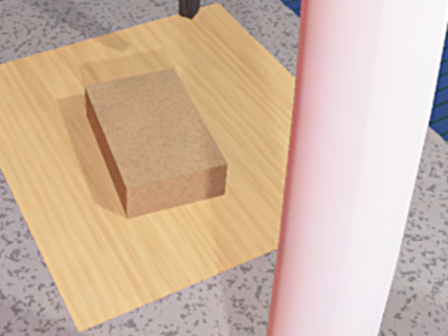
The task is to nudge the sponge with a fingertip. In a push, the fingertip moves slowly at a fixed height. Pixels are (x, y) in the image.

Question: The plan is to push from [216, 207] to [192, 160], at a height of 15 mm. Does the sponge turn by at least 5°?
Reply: Yes.
